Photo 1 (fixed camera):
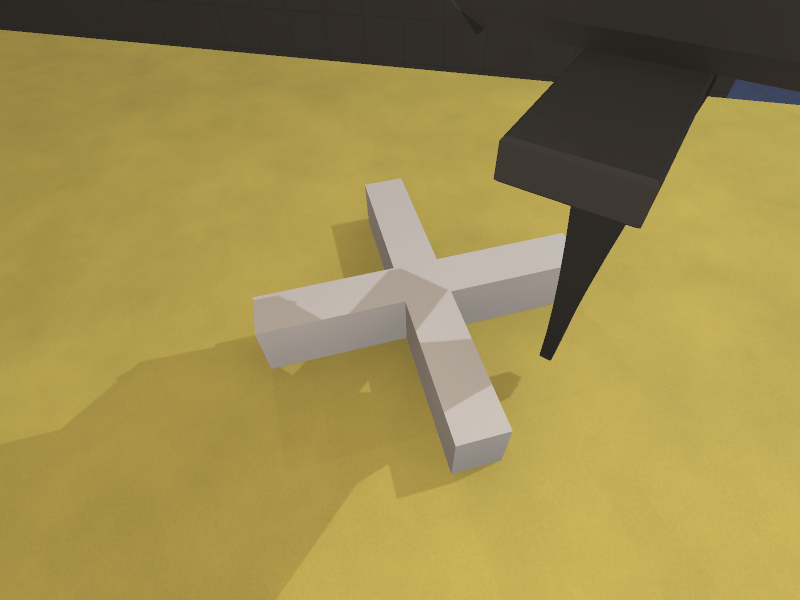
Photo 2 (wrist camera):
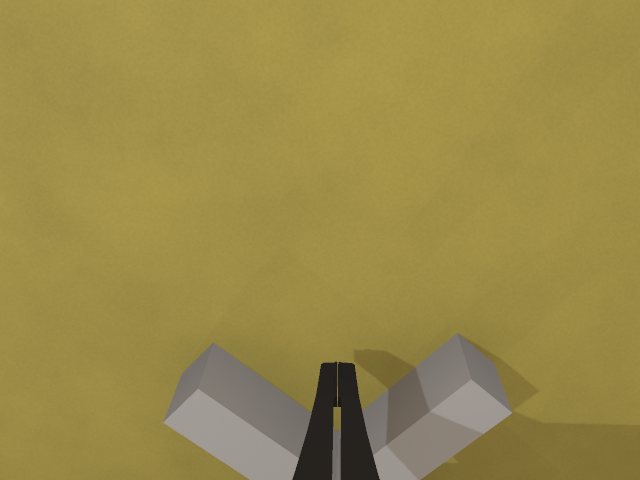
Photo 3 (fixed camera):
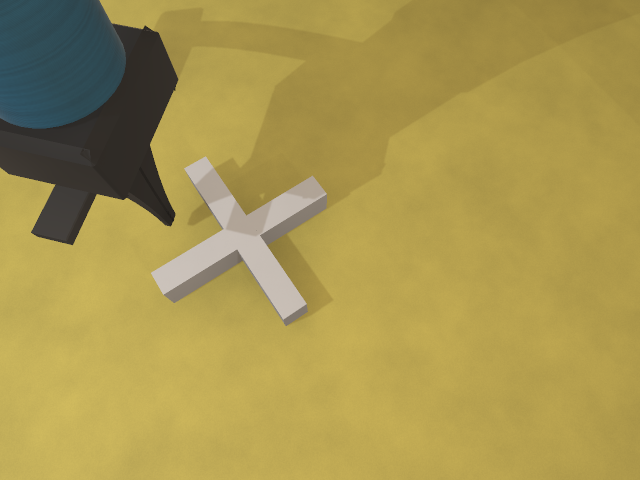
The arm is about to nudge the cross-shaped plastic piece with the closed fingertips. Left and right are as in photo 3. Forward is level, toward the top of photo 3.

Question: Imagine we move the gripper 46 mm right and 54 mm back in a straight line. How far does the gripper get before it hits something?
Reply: About 25 mm
